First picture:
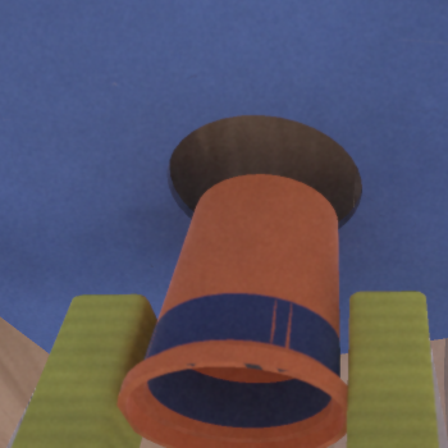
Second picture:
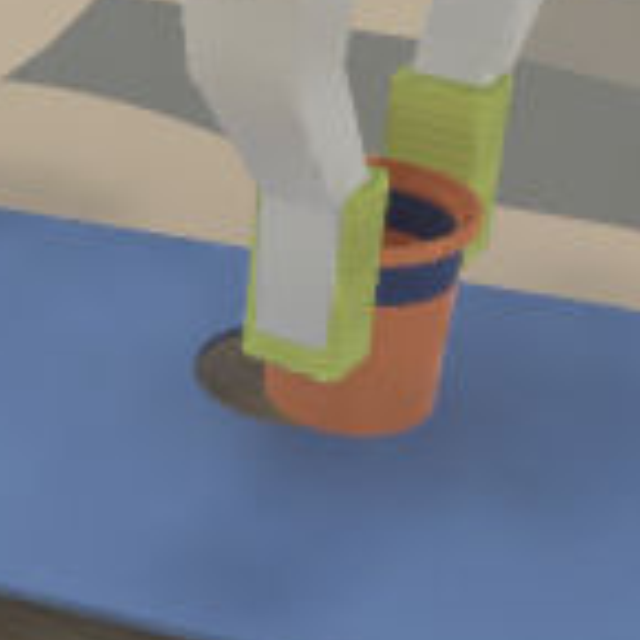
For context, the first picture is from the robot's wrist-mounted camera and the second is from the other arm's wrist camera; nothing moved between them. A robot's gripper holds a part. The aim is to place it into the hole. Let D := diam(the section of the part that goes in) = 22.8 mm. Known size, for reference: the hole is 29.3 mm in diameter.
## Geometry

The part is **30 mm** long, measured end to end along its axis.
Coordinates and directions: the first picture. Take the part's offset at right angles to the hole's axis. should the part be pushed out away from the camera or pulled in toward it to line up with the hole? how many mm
pulled in toward the camera, 8.1 mm
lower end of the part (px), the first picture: (267, 223)
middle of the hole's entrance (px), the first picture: (265, 188)
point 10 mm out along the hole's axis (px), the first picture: (257, 241)
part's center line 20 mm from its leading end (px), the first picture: (249, 339)
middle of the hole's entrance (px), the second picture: (297, 372)
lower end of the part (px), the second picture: (348, 391)
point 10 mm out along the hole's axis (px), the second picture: (303, 312)
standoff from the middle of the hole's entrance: 0.2 mm
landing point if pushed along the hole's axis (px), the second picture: (348, 392)
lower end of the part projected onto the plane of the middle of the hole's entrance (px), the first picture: (267, 222)
